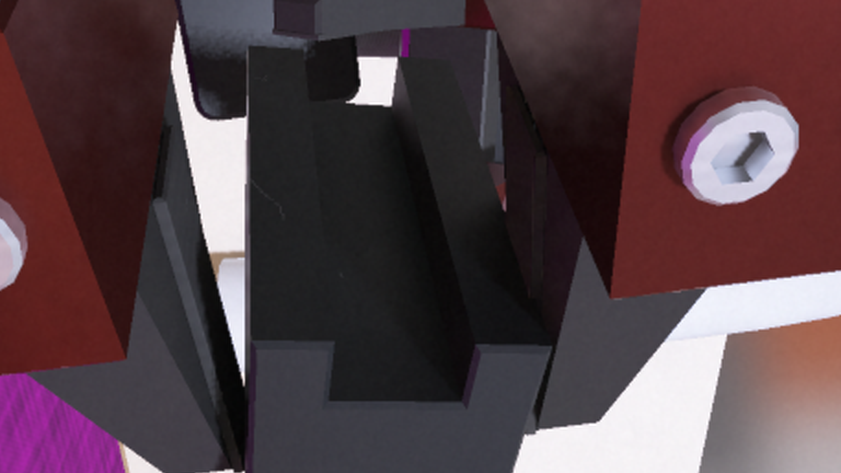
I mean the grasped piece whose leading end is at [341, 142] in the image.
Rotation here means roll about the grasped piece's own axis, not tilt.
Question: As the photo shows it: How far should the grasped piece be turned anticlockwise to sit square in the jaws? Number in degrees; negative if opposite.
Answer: 12

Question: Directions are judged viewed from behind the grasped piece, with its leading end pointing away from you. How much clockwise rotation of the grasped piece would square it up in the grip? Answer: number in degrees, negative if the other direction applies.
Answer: -12

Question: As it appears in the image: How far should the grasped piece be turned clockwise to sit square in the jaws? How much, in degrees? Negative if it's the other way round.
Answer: -12

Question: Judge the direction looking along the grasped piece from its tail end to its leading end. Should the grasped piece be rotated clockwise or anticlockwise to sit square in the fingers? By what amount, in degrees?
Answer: 12° anticlockwise
